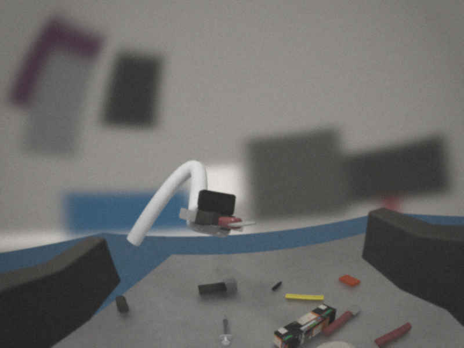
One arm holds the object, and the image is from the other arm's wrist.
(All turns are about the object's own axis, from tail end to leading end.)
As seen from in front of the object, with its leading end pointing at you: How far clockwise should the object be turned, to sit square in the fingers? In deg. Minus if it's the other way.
18
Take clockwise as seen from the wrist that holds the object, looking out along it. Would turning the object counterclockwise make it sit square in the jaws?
yes
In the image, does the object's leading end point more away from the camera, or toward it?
toward
